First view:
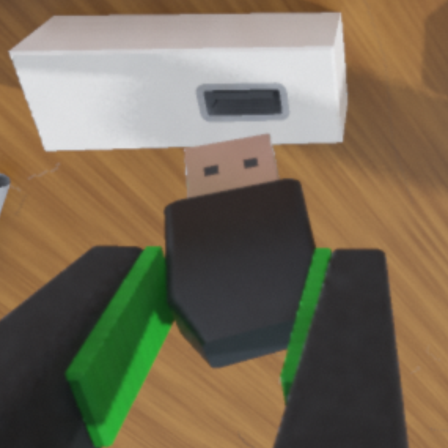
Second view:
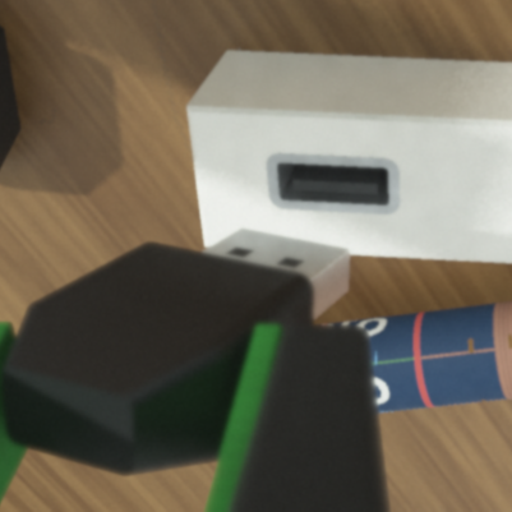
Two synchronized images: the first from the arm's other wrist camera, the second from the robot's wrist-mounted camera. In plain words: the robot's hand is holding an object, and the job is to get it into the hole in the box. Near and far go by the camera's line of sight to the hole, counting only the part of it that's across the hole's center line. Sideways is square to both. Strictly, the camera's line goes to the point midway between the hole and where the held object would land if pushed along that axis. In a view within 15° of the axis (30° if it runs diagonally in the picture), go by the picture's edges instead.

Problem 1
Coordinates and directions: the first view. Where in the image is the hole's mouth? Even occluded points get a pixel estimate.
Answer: (243, 102)
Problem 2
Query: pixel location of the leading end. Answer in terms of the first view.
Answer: (230, 150)
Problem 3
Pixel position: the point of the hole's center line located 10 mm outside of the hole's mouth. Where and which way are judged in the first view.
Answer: (230, 133)
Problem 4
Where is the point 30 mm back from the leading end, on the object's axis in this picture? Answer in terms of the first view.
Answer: (254, 327)
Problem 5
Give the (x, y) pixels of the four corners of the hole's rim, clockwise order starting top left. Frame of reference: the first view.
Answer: (202, 90), (279, 88), (283, 114), (208, 116)
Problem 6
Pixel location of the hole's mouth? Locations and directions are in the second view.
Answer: (333, 184)
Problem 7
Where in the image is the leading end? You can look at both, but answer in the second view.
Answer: (294, 258)
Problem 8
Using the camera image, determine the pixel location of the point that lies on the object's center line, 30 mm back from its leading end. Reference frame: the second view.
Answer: (87, 405)
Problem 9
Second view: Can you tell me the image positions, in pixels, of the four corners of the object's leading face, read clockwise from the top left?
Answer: (241, 226), (351, 248), (349, 291), (241, 268)
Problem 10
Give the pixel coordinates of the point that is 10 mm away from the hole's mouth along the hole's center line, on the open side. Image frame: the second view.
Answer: (314, 233)
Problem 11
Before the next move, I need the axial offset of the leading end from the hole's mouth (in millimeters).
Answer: 15 mm
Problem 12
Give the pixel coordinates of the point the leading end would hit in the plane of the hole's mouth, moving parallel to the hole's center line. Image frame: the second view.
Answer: (324, 182)
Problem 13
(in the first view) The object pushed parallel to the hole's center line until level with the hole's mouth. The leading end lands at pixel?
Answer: (249, 102)
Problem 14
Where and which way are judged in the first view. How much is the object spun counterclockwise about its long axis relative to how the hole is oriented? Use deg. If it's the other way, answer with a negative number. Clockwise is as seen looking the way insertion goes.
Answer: -0.3
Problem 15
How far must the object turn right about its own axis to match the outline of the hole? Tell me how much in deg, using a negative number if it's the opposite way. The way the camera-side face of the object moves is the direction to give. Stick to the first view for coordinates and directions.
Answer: -0.3
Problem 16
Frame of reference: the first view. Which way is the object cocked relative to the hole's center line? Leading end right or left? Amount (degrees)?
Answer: left, 19.3°
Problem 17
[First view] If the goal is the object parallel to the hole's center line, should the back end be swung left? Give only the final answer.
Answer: yes
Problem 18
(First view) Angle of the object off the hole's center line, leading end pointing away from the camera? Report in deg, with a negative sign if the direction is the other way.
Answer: -4.5
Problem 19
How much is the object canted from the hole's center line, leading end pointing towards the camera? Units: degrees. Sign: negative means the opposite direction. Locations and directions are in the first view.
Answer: 4.5
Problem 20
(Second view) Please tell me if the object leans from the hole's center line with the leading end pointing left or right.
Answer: right
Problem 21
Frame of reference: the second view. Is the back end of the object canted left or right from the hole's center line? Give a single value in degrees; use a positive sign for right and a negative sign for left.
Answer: -18.8
